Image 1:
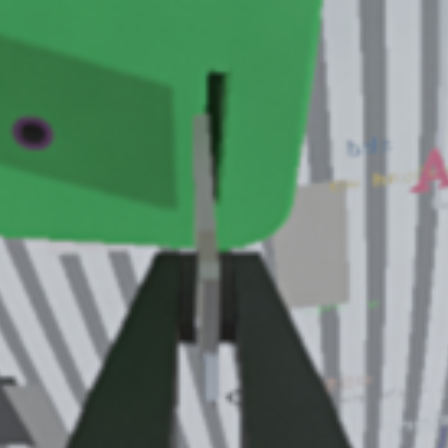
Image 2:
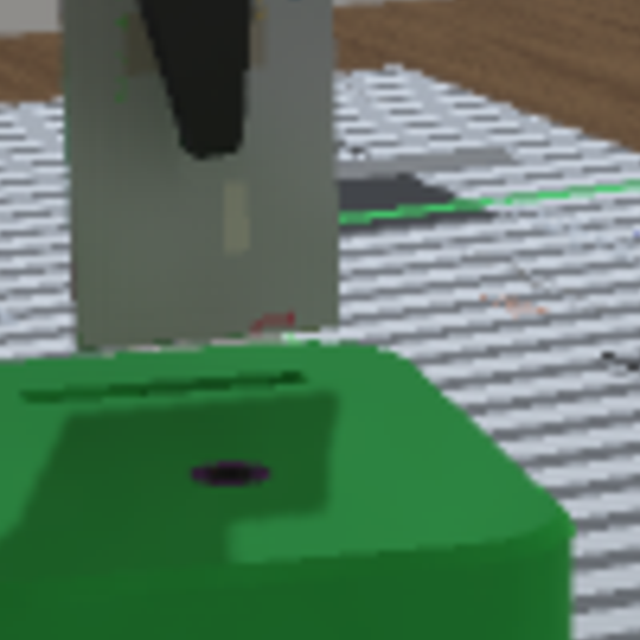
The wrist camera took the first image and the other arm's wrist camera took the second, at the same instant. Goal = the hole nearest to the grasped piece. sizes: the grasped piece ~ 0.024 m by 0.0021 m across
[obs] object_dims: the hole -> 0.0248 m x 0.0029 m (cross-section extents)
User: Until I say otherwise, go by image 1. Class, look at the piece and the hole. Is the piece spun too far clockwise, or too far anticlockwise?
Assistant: anticlockwise
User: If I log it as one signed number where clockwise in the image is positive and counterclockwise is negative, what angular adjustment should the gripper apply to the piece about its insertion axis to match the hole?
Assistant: 3.1°
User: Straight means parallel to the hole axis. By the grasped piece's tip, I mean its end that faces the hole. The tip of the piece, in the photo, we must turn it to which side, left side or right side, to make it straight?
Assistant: right
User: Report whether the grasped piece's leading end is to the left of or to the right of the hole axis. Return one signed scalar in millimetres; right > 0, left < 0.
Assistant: -1.8
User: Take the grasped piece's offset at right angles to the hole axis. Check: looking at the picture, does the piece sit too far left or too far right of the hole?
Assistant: Too far left
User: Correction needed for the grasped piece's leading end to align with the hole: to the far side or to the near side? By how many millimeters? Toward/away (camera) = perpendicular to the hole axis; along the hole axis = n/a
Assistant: Near side, 3.6 mm
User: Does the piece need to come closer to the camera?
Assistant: Yes.
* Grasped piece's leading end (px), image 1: (200, 178)
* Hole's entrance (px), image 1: (212, 141)
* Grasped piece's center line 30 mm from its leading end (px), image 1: (209, 334)
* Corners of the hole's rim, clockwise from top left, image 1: (207, 73), (226, 73), (217, 201), (199, 201)
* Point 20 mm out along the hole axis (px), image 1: (213, 232)
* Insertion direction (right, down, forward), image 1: [0.01, -0.53, 0.85]
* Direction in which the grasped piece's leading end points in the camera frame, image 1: [-0.04, -0.53, 0.85]
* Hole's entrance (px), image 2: (165, 387)
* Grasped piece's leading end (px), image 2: (208, 338)
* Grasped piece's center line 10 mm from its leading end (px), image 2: (204, 227)
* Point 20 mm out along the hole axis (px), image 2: (159, 166)
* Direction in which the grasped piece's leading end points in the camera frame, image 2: [0.03, 0.95, 0.31]
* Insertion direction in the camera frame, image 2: [0.02, 0.94, 0.35]
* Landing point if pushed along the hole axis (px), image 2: (209, 389)
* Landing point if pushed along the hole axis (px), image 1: (200, 159)
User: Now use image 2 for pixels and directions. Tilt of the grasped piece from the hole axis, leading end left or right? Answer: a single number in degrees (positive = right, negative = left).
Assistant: 0.7
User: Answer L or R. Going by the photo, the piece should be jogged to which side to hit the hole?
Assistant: L
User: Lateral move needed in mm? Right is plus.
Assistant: -3.9 mm
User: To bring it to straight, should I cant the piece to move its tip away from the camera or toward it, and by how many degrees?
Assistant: Tip away from the camera, 2.5°
